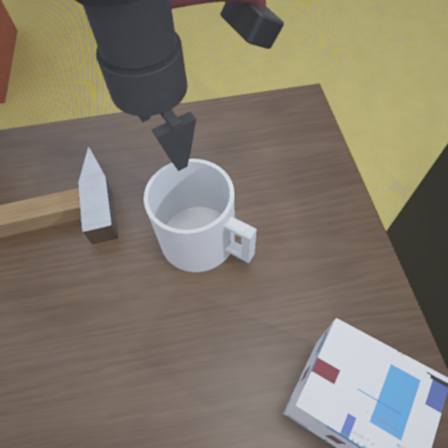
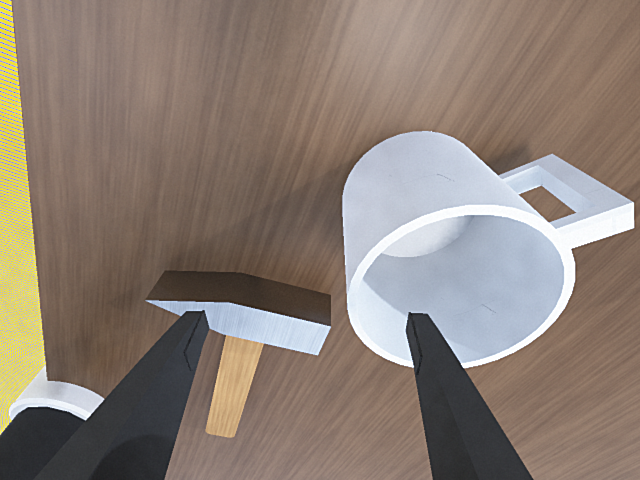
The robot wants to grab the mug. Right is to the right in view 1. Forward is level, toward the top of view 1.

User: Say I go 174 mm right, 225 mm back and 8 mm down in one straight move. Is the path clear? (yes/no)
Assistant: yes
